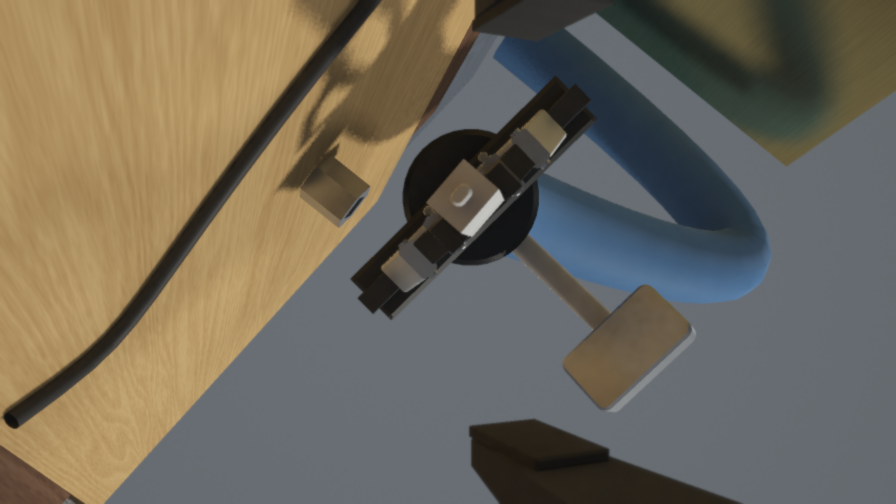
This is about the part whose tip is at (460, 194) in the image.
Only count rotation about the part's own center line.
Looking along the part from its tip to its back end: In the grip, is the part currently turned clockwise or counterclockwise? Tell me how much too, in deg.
5° counterclockwise
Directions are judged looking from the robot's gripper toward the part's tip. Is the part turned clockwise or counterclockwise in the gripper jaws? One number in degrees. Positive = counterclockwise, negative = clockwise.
-5
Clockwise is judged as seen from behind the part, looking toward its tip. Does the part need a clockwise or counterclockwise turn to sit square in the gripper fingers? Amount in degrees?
5° counterclockwise
